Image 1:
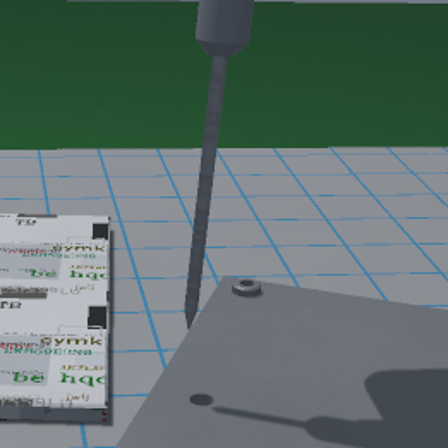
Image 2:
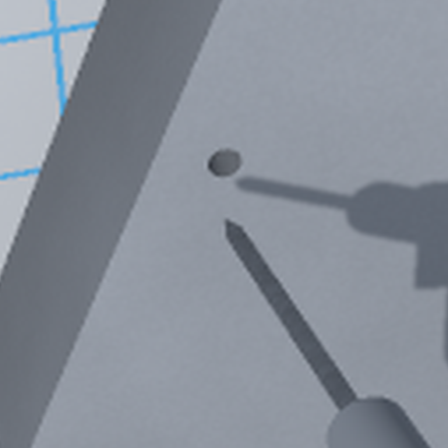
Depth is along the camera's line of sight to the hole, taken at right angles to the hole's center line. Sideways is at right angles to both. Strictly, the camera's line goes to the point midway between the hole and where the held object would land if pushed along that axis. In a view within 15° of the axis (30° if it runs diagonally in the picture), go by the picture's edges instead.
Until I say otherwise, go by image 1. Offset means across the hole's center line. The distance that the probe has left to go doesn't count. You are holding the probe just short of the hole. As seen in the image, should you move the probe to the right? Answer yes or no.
Yes
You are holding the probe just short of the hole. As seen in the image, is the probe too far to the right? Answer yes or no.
No
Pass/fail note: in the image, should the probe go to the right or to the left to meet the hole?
To the right
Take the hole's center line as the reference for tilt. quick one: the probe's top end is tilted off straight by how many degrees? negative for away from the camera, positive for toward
-7°
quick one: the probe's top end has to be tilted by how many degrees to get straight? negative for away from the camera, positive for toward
+7°
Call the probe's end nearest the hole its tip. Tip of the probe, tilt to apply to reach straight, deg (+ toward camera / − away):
-7°
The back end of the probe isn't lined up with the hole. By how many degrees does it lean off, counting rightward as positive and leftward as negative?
+2°
